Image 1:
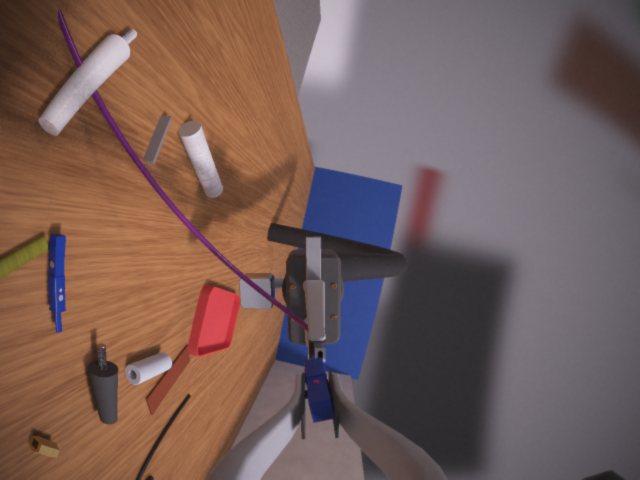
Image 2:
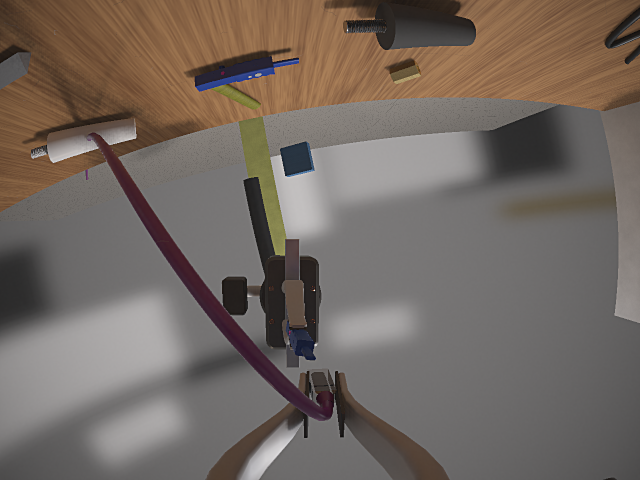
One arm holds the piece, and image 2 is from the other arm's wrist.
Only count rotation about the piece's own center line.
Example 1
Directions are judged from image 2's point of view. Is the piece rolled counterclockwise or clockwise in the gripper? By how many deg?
Clockwise, 11°
